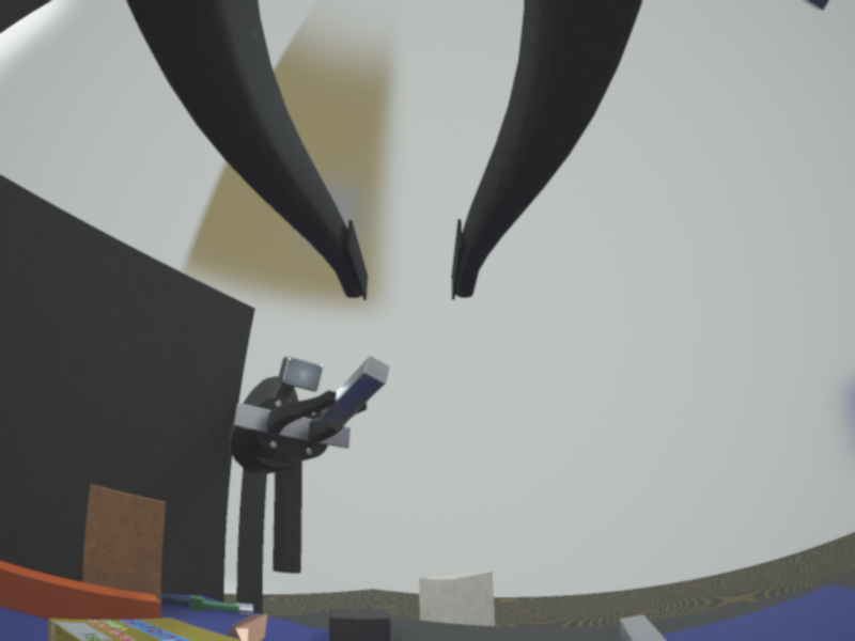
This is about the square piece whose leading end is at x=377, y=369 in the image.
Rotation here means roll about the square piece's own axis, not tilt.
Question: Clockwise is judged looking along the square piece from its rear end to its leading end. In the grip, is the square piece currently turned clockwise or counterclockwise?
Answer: Counterclockwise
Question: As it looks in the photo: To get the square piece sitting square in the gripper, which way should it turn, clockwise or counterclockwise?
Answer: Counterclockwise
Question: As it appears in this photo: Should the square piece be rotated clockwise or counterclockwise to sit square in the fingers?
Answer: Counterclockwise
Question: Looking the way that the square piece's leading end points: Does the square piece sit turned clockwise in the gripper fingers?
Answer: No
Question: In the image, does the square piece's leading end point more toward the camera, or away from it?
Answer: Toward
